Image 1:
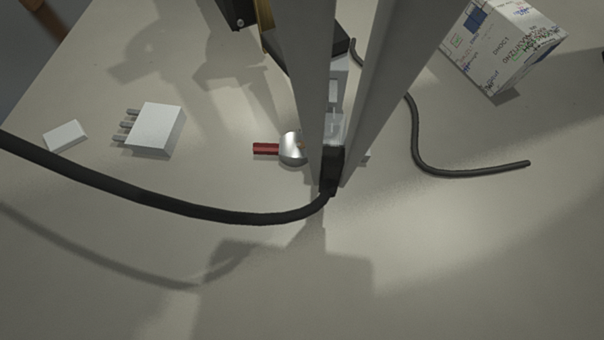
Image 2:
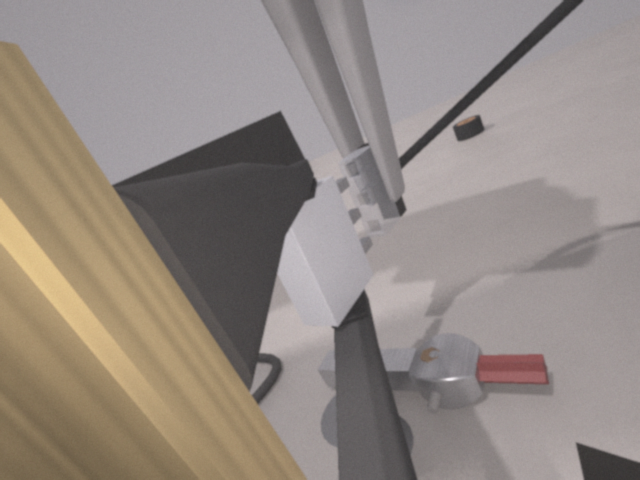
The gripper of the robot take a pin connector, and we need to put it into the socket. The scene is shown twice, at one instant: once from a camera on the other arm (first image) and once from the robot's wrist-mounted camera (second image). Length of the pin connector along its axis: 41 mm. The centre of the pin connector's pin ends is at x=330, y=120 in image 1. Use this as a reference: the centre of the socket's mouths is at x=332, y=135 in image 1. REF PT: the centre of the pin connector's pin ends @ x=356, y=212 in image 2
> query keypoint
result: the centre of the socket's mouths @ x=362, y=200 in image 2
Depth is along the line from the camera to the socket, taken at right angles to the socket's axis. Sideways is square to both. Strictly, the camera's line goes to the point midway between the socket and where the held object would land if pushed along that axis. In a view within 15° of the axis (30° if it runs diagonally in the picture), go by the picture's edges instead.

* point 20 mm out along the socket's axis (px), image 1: x=334, y=102
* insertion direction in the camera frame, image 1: [-0.10, 0.90, -0.43]
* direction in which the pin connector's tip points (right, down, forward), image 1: [-0.07, 0.91, -0.42]
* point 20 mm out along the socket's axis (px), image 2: x=337, y=224
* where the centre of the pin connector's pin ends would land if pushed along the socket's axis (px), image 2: x=366, y=201
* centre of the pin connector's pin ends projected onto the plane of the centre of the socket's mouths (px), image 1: x=329, y=136

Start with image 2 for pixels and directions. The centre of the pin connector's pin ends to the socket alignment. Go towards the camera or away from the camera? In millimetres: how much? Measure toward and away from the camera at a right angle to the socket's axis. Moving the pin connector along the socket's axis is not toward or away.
0.7 mm away

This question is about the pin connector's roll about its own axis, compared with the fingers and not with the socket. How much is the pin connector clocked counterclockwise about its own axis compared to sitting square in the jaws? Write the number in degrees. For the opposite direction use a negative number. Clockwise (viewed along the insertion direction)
0

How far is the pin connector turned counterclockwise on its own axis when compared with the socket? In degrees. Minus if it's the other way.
0

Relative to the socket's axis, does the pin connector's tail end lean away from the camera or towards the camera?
towards

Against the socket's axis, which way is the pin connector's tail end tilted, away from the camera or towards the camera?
towards

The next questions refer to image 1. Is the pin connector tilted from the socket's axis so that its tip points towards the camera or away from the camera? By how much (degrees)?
1 degree away
